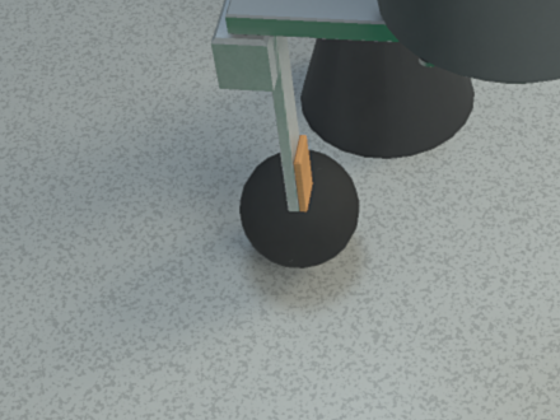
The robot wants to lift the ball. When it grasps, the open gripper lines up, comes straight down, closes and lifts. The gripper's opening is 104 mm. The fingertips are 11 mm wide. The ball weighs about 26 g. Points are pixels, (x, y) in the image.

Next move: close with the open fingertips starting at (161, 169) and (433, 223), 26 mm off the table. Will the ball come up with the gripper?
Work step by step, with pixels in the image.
Way in: clear.
The fingers overlap it by 18 mm from their tips.
Width at the pads: 41 mm
Once gripped, the pads press on it about 10° from head-on.
Weight: about 26 g
Center of mass: (299, 208), 2 mm horizontally from the middle of where it's gripped
The pads can hold that.
Answer: Yes
